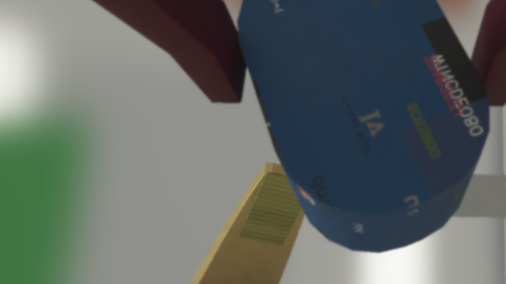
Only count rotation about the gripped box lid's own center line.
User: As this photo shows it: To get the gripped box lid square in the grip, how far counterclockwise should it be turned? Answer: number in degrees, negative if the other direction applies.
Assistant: -23

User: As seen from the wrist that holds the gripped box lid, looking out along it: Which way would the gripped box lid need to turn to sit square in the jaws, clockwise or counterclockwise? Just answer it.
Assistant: Clockwise

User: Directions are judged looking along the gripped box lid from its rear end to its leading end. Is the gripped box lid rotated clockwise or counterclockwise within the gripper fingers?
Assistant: Counterclockwise
